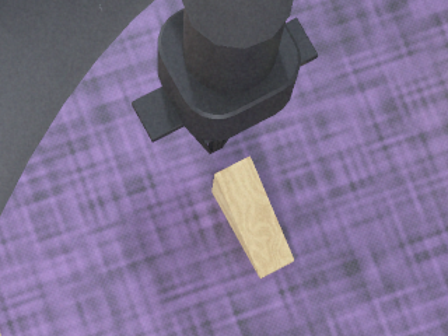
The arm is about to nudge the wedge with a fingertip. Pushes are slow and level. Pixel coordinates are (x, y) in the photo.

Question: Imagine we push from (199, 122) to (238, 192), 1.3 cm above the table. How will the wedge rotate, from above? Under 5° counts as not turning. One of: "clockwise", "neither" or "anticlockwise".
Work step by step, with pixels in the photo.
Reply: In the photo, it goes mostly down.
The center of mass is at (247, 208).
The push's line passes through the center of mass.
Pushing down, through the center of mass, slides it with almost no turn.
Answer: neither
